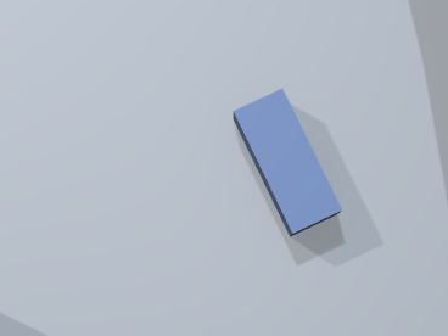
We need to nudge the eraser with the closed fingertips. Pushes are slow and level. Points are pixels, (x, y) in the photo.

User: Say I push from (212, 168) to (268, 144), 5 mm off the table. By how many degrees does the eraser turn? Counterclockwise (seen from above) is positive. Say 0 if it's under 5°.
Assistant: -27
